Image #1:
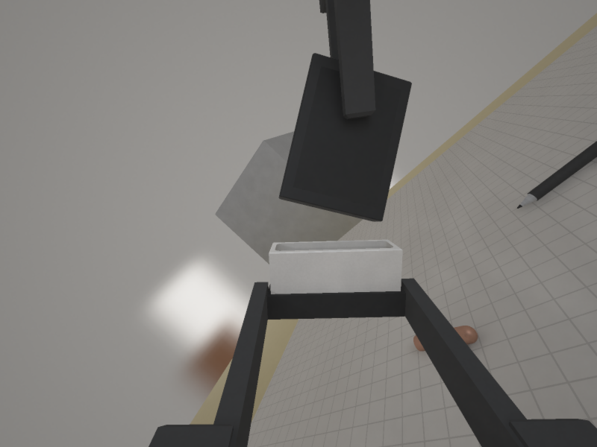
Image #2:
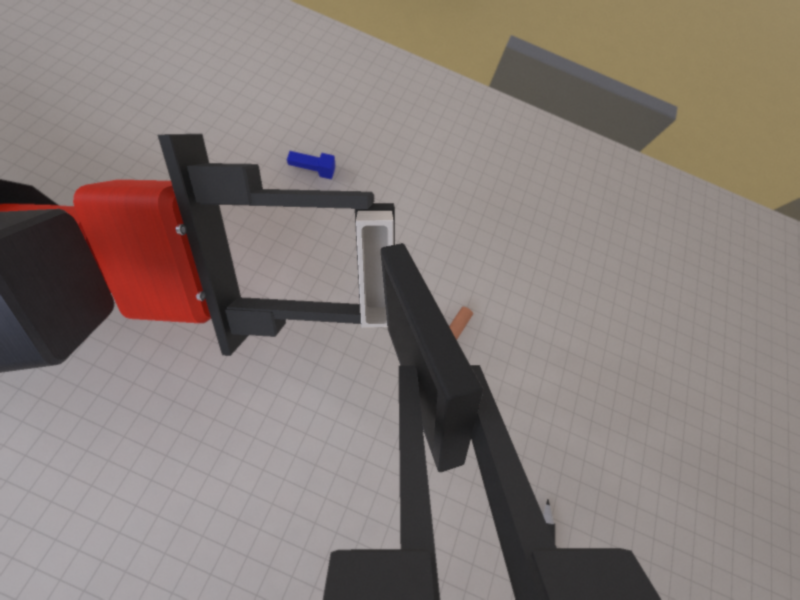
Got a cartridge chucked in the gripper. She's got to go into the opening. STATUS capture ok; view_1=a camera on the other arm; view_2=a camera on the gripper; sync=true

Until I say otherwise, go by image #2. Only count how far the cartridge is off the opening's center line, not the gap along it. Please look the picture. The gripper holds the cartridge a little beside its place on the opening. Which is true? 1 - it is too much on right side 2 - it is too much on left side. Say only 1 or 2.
1
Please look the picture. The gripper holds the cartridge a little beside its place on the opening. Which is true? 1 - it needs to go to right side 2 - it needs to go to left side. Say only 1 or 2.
2
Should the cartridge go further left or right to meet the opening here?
left
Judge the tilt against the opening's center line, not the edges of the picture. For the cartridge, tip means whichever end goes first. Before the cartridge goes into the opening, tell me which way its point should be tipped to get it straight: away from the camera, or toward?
Away
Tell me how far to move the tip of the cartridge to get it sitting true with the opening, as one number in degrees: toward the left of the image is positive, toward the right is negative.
-12°
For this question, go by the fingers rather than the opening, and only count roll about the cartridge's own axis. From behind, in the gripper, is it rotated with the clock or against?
against
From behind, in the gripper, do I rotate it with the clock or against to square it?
with
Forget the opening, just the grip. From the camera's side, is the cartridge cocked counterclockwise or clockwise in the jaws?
counterclockwise
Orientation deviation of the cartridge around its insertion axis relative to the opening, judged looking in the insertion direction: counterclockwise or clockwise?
counterclockwise
